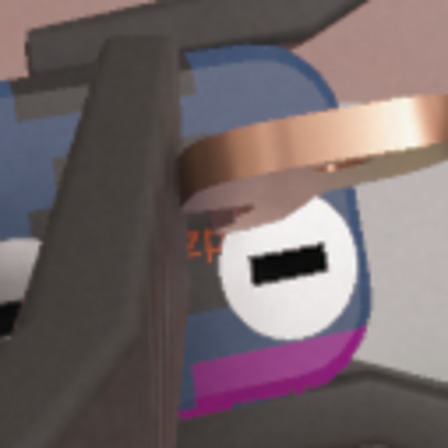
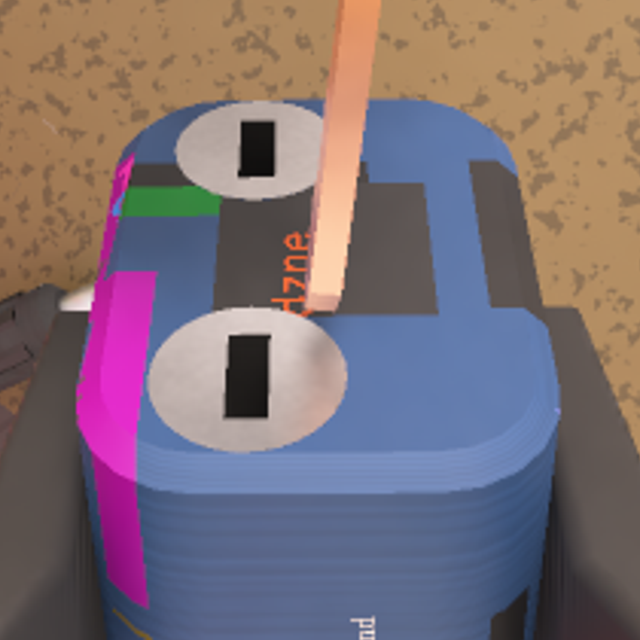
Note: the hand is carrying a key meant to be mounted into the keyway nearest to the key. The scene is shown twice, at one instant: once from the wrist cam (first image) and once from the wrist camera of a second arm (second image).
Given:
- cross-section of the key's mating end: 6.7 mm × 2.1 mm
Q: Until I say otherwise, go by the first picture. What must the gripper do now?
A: Tilt the key's tail end 5 degrees down in the image and 8 degrees away from the camera, pivoting on its leading end. Shift the key 4.0 mm down in the image and 5.3 mm away from the camera. Then push it straight in.
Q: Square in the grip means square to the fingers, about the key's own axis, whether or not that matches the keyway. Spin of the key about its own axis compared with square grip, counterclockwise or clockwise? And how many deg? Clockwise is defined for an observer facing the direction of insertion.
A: counterclockwise, 11 degrees
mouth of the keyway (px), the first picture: (288, 264)
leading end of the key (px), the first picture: (237, 220)
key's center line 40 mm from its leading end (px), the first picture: (324, 151)
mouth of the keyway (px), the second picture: (247, 376)
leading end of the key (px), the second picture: (319, 301)
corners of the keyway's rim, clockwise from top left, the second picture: (228, 335), (270, 334), (268, 419), (223, 420)
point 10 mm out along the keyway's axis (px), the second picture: (242, 256)
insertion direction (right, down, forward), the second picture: [0.01, 0.84, 0.55]
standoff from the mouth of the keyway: 2.1 mm
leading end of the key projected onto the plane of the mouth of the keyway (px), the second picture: (319, 324)
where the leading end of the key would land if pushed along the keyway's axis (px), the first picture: (231, 220)
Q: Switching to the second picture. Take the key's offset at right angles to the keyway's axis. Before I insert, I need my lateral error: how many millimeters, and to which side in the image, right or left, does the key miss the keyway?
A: 4.8 mm, right
